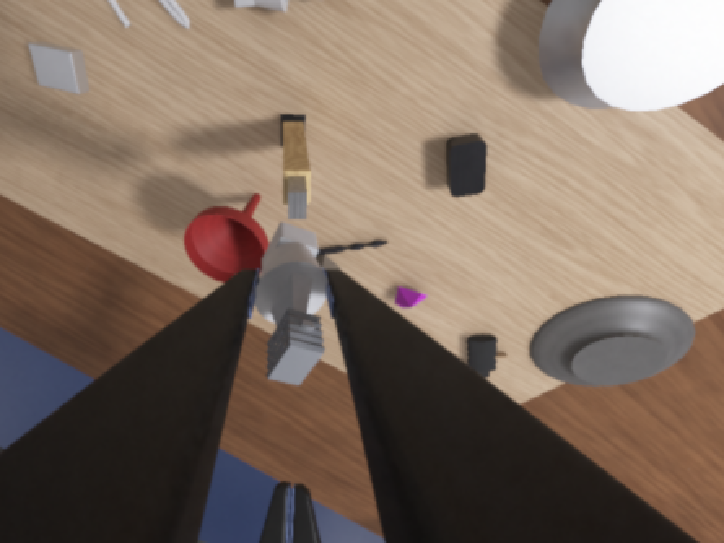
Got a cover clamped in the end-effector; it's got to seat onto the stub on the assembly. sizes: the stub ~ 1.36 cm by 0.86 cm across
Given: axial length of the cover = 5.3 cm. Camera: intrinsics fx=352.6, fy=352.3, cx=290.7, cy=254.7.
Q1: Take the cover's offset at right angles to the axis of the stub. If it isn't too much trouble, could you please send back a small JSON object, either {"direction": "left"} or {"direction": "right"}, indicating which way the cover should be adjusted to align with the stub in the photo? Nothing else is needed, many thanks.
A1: {"direction": "right"}
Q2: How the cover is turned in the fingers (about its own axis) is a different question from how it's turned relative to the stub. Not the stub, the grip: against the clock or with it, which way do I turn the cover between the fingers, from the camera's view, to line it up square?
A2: against
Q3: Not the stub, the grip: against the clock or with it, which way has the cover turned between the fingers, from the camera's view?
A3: with
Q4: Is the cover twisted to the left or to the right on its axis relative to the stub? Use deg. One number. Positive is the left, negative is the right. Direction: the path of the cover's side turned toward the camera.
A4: -24
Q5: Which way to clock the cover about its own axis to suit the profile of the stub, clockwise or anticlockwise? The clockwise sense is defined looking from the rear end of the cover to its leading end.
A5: anticlockwise
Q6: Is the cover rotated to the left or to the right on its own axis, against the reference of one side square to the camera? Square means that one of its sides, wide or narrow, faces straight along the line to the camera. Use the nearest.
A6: right
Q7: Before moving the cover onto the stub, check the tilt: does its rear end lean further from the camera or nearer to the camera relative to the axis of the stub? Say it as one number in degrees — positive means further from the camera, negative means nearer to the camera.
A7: +1
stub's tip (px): (297, 206)
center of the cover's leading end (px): (288, 247)
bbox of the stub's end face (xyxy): [287, 192, 307, 219]
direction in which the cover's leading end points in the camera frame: [-0.04, -0.60, 0.80]
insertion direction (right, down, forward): [-0.02, -0.59, 0.80]
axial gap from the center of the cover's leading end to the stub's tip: 30.1 mm
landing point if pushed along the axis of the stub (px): (287, 208)
